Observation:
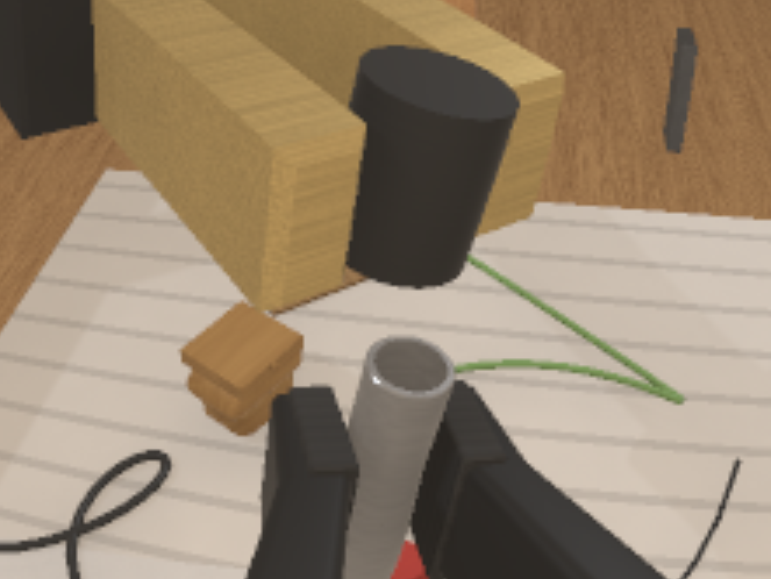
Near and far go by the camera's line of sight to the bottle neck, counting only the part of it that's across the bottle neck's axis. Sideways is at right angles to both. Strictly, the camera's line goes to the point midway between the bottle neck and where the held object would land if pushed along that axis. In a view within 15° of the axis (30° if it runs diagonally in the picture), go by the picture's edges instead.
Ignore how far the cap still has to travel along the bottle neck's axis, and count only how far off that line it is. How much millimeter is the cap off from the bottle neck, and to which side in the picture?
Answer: 6.3 mm to the left
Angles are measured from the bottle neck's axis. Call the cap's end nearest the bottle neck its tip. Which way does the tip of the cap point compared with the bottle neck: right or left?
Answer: Left
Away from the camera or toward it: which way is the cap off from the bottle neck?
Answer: toward
